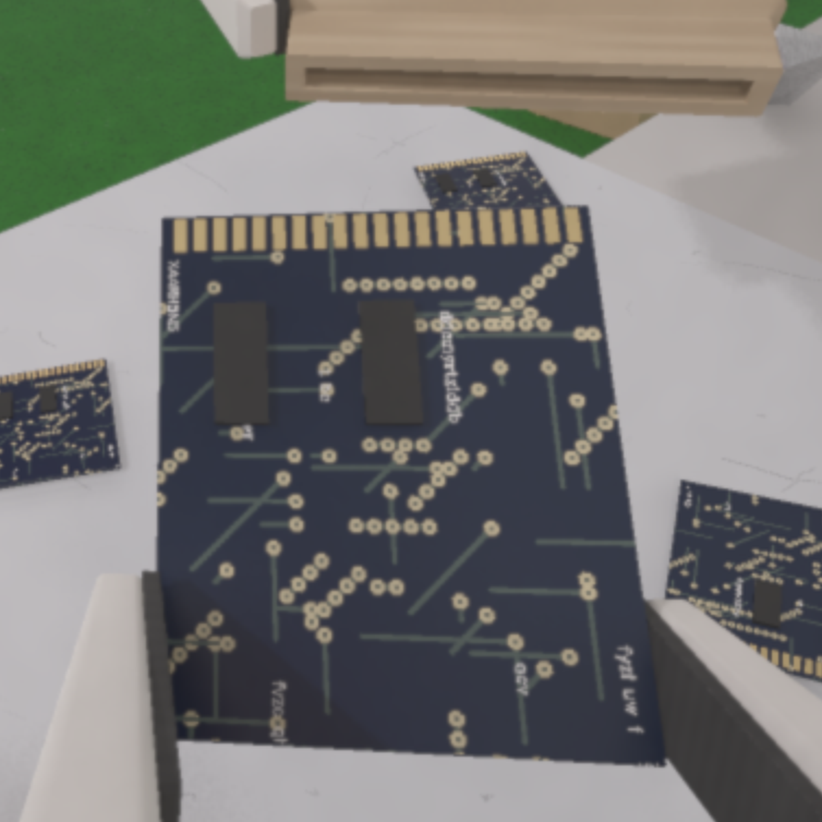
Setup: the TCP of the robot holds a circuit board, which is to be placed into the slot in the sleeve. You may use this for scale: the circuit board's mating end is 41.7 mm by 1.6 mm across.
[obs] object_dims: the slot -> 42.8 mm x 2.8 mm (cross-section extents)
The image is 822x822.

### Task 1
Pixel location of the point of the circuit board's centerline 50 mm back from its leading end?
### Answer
[398, 749]

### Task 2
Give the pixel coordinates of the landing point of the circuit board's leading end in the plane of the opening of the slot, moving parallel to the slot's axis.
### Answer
[373, 110]

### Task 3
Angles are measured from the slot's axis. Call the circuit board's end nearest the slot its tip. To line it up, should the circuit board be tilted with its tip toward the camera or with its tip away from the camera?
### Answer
Tilt it 15.6° with its tip away from the camera.

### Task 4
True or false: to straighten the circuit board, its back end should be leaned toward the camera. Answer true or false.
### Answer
true

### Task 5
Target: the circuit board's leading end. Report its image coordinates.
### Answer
[367, 213]

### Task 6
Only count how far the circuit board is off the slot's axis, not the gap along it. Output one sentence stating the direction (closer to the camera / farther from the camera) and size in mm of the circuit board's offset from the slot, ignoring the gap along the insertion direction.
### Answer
The circuit board is 2.9 mm farther from the camera.

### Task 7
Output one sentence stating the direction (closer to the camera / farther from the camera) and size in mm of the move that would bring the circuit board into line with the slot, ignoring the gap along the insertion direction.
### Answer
Move it 2.9 mm closer to the camera.

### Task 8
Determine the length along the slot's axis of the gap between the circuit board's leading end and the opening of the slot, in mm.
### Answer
14.6 mm

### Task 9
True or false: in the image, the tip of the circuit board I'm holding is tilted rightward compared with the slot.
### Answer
False

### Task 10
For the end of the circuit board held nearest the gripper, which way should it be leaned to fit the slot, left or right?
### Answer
left

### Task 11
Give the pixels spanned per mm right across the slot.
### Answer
10.5

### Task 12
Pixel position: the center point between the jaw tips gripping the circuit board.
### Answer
[384, 624]

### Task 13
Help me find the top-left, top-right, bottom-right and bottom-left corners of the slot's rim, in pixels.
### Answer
[304, 69], [754, 82], [745, 102], [304, 87]

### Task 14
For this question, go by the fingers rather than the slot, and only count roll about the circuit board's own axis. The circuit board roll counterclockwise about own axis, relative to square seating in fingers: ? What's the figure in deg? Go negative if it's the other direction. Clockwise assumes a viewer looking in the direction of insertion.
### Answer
9.6
